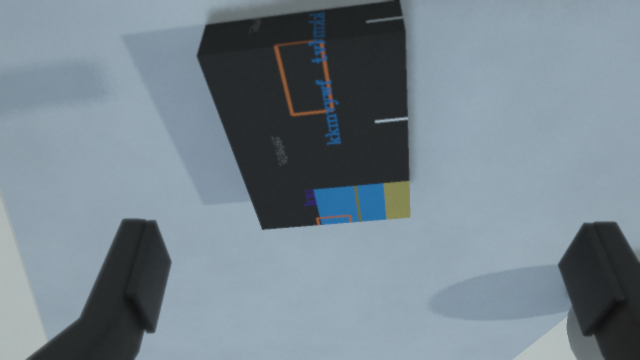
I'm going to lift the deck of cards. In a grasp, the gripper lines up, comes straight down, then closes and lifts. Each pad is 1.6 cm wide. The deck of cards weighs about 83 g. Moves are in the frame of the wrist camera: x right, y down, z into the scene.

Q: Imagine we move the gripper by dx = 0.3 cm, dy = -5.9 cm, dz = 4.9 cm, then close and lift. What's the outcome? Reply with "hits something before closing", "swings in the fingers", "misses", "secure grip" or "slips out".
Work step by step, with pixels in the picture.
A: Open fingertips: (219, 37) and (503, 38)
Their height above the table: 0.9 cm
Way in: a finger hits the deck of cards at (214, 52).
Answer: hits something before closing

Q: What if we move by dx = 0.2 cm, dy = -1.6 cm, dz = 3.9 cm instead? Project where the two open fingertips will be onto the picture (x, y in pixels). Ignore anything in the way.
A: (211, 173) and (513, 174)

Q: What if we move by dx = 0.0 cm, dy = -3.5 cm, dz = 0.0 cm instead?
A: (164, 84) and (568, 86)

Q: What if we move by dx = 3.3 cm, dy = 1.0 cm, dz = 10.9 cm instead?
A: (317, 233) and (524, 235)
